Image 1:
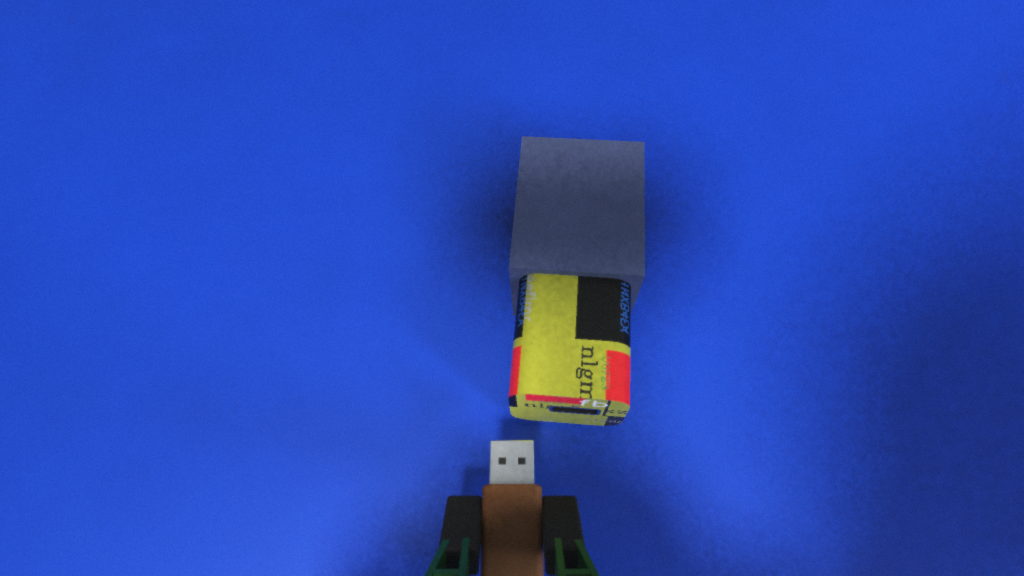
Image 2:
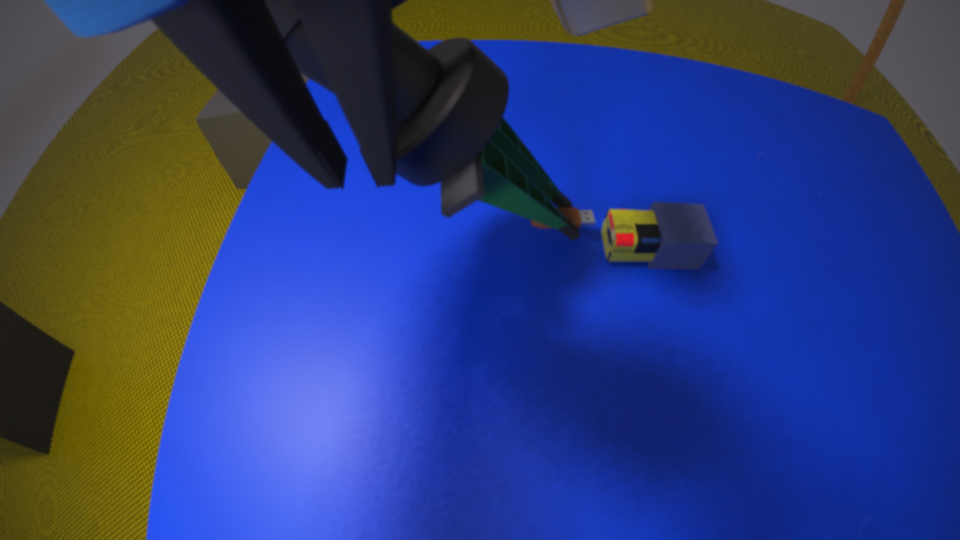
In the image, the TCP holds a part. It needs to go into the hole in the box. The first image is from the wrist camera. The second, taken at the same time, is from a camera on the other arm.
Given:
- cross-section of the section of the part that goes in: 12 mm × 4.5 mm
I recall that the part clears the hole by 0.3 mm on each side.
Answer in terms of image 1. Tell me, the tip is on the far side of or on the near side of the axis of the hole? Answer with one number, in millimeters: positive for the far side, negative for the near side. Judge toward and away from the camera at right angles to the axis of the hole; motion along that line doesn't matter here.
-0.9

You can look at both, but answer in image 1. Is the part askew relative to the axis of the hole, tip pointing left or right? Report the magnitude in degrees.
5° left

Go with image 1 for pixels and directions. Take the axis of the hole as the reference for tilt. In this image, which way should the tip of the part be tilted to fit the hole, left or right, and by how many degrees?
Right, 5 degrees

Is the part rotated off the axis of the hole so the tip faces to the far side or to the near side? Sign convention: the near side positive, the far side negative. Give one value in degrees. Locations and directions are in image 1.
-4

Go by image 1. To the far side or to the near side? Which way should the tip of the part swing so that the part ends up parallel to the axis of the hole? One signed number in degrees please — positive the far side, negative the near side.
-4

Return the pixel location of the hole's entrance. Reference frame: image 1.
(574, 410)

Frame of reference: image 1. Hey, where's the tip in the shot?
(512, 442)

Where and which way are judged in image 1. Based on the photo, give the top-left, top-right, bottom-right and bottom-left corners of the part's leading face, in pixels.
(490, 439), (533, 439), (533, 444), (490, 444)

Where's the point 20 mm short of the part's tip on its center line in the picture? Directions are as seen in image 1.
(512, 518)

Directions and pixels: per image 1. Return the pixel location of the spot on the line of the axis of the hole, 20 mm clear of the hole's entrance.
(571, 483)

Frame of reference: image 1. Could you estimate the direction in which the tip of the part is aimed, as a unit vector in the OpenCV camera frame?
[0.00, -0.87, 0.49]

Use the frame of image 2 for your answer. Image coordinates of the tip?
(593, 217)

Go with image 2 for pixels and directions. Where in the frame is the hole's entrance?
(609, 236)

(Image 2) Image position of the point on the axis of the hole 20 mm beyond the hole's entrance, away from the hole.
(584, 235)

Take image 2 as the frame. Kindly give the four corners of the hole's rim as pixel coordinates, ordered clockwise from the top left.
(608, 227), (611, 241), (610, 244), (607, 231)

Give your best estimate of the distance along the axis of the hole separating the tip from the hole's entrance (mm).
10.5

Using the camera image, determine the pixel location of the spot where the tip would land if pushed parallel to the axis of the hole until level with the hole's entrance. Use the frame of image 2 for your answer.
(606, 217)

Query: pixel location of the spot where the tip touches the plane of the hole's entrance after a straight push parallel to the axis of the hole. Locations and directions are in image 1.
(515, 404)

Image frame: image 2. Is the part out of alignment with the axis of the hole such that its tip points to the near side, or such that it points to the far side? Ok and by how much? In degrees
7° to the far side

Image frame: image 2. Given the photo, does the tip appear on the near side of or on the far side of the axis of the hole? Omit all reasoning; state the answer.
far side

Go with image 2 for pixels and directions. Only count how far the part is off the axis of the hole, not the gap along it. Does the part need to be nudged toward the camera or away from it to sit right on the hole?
Toward it
